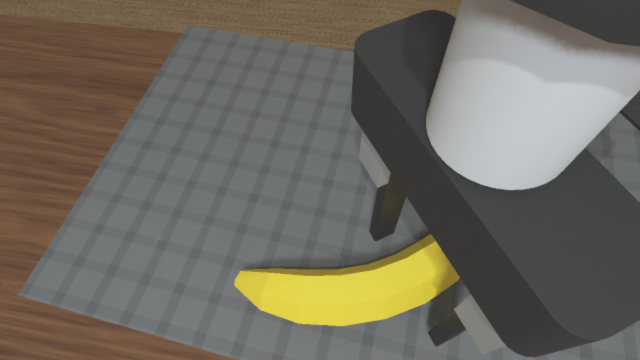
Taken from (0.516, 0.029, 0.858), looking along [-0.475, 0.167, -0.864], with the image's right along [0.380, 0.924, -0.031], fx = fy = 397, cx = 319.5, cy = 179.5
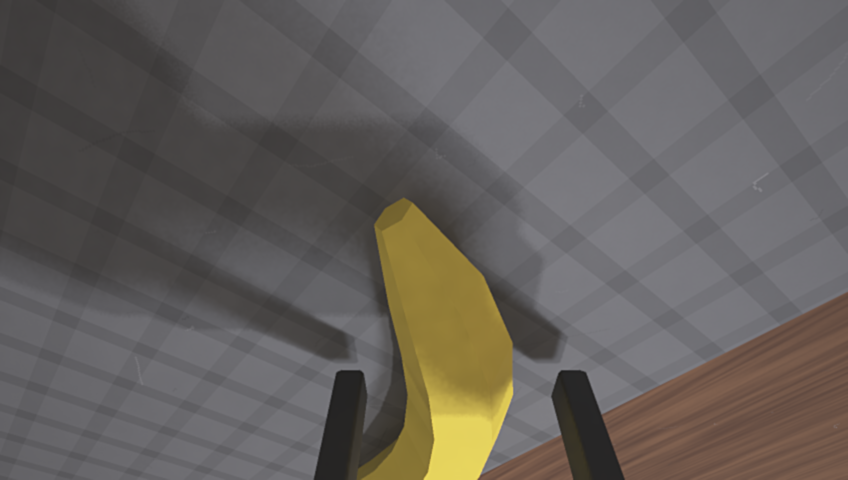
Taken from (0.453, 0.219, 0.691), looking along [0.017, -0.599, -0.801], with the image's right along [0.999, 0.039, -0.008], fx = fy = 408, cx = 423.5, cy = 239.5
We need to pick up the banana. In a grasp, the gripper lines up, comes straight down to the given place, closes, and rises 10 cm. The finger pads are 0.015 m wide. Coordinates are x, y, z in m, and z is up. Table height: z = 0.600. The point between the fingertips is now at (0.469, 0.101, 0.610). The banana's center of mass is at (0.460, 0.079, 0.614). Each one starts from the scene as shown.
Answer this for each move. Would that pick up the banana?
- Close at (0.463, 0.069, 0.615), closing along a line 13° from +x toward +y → No
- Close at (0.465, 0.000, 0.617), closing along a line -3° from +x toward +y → No
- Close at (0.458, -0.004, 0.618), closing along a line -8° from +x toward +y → No
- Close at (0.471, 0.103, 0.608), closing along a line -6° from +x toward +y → Yes
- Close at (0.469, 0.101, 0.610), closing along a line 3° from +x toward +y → Yes
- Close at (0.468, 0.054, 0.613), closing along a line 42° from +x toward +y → No
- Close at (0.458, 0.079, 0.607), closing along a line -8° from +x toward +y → Yes
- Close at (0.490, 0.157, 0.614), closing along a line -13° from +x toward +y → No
